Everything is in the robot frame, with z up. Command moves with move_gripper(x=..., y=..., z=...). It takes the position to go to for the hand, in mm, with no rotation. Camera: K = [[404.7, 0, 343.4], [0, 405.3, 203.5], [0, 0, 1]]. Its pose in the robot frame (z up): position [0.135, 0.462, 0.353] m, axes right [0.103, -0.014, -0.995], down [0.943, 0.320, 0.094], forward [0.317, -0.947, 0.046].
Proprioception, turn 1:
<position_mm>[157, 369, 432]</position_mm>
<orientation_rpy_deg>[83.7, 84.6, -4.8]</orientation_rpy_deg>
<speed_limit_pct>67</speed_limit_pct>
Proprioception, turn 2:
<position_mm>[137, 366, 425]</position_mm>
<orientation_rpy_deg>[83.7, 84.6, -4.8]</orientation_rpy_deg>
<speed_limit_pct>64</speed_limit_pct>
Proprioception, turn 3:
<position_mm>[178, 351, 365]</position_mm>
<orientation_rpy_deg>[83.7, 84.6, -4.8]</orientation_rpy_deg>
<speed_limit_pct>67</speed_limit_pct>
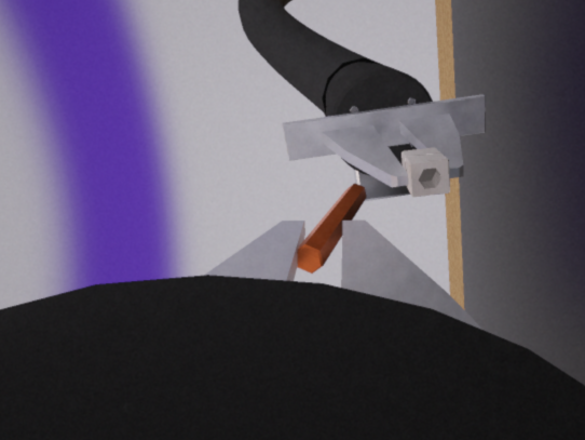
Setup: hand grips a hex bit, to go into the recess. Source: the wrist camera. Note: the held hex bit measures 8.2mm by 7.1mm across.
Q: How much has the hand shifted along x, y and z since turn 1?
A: [21, -18, -67]
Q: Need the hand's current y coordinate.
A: 351
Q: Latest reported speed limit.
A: 67%
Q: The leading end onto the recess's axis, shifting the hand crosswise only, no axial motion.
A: move_gripper(x=176, y=351, z=337)
